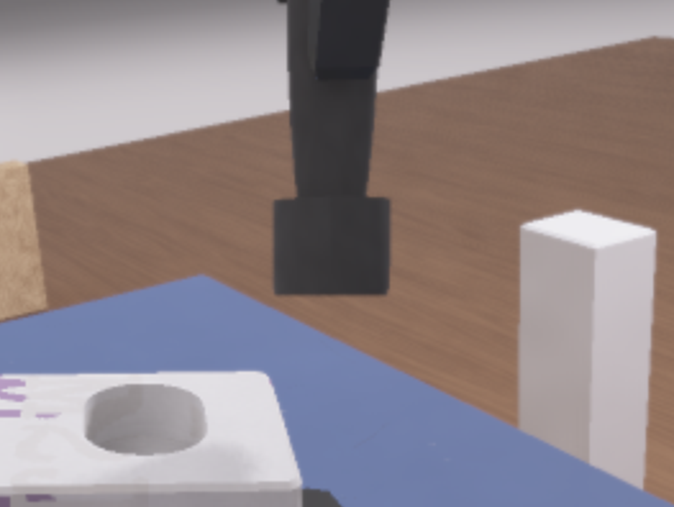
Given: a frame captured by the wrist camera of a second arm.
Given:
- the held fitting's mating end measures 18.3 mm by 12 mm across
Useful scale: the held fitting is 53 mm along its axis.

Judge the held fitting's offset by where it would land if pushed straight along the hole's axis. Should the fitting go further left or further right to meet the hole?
left
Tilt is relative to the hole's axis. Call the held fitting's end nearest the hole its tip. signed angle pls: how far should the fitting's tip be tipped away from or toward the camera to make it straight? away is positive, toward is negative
+18°
